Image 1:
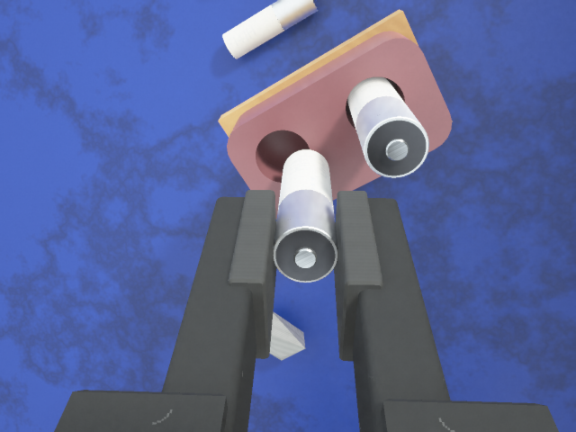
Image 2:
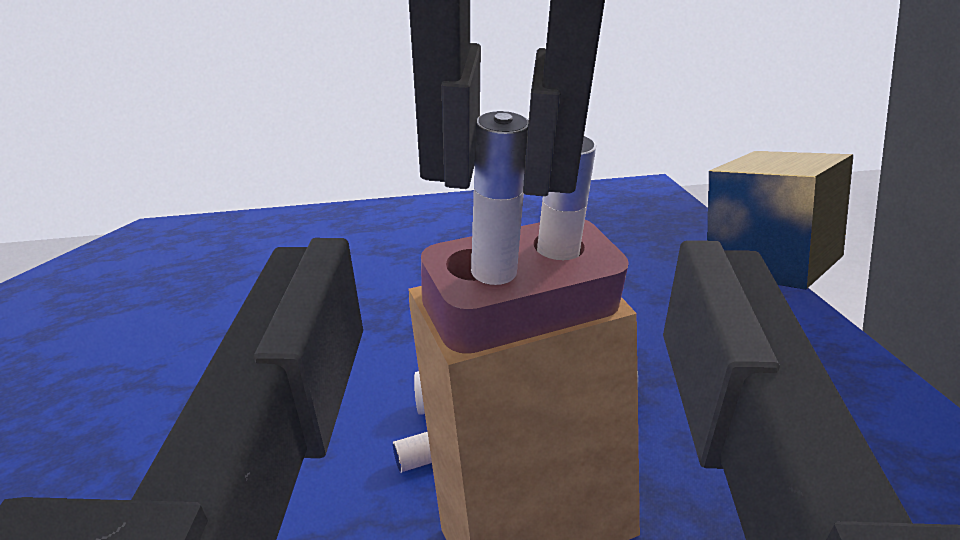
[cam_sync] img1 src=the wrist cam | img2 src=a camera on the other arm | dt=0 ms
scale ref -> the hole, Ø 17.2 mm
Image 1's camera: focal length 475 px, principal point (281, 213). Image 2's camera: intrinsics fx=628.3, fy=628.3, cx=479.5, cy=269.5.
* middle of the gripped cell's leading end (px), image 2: (494, 271)
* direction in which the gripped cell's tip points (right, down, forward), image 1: [0.05, -0.45, 0.89]

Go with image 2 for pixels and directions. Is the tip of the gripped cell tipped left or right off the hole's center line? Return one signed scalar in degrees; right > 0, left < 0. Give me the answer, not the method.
0.0
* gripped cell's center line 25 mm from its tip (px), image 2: (498, 202)
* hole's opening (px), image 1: (283, 157)
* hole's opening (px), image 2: (472, 264)

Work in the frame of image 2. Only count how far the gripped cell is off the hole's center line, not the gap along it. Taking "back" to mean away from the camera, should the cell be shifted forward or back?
back
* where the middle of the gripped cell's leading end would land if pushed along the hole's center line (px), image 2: (493, 274)
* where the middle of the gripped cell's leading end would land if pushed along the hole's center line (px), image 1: (306, 169)
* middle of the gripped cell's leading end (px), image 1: (306, 171)

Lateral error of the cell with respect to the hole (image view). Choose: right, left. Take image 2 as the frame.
Right
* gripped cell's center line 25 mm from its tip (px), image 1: (305, 206)
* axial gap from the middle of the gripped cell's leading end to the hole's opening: 1.1 mm

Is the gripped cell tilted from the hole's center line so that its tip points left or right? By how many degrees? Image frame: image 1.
0.0 deg
